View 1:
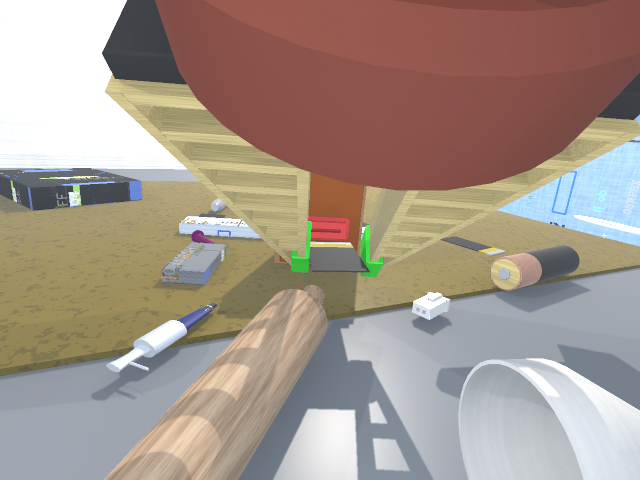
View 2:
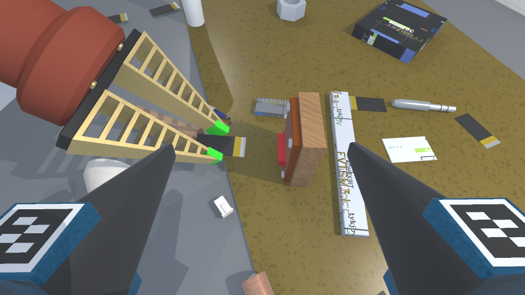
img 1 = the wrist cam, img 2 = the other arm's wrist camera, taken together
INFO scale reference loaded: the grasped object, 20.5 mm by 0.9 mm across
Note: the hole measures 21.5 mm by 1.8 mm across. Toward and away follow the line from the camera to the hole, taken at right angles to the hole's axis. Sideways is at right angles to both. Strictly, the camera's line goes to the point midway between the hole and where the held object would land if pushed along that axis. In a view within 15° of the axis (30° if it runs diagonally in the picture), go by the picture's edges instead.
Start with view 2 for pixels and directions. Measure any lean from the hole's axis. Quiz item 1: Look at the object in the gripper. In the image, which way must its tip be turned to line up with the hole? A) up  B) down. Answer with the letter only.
A

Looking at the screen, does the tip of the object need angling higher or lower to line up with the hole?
Higher

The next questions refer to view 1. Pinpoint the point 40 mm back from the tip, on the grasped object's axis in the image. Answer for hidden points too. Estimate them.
(339, 268)

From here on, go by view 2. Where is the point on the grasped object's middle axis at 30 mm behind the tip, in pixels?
(211, 144)

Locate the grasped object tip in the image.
(245, 147)

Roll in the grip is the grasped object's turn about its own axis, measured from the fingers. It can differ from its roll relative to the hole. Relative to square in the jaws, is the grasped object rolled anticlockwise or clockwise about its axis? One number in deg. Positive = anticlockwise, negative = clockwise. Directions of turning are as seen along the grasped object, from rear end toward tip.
+2.1

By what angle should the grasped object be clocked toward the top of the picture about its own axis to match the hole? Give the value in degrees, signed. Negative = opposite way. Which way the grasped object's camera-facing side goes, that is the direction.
-1.7

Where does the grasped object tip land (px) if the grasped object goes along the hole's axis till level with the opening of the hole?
(277, 148)

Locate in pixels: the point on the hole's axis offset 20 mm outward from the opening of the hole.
(255, 148)

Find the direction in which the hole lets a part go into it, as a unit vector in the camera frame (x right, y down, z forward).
[1.00, 0.03, 0.01]

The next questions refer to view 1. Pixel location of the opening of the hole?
(321, 230)

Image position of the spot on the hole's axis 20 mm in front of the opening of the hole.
(325, 241)

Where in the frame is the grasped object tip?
(328, 242)

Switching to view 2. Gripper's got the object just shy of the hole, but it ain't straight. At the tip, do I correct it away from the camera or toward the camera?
Toward

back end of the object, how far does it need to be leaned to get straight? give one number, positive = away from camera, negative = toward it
+2.2°

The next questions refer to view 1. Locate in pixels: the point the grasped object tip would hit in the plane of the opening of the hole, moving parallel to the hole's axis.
(321, 227)

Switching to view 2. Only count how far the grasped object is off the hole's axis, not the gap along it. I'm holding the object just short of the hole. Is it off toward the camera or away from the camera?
It's off toward the camera.

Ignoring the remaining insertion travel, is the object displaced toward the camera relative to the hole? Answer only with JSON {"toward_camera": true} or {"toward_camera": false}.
{"toward_camera": true}

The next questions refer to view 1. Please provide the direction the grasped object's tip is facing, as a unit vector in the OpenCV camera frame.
[-0.08, -0.22, 0.97]

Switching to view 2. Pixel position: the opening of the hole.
(277, 149)

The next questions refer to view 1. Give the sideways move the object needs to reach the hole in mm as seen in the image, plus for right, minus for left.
-1 mm

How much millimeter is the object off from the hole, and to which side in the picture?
1 mm to the right

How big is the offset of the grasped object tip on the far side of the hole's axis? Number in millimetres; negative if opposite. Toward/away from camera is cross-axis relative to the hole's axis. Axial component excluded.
-2
